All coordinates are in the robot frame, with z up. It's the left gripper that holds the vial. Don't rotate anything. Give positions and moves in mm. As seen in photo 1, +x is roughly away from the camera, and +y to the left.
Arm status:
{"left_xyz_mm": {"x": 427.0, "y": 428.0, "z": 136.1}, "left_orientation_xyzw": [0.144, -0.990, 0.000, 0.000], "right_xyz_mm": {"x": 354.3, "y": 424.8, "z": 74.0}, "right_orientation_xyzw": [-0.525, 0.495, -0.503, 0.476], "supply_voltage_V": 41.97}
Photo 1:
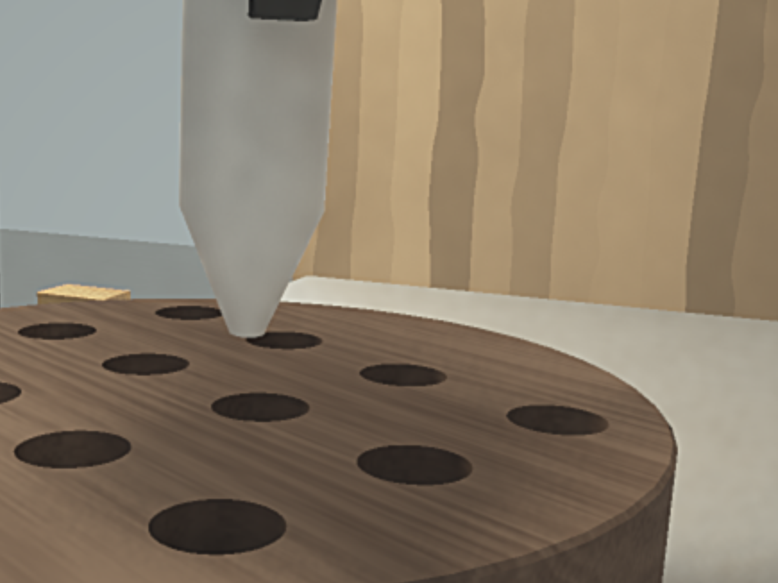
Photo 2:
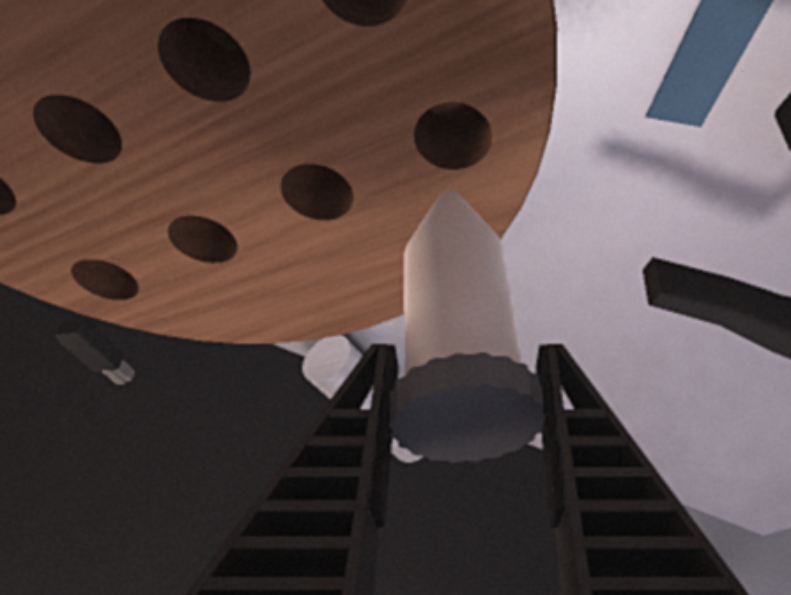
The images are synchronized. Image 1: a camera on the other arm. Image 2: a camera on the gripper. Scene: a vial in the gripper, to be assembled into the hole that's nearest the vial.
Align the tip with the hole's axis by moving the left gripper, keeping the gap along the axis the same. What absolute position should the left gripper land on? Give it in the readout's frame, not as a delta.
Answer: {"x": 425.4, "y": 432.2, "z": 136.1}
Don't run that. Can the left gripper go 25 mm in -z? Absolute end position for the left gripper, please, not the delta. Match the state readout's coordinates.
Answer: {"x": 427.0, "y": 428.0, "z": 111.1}
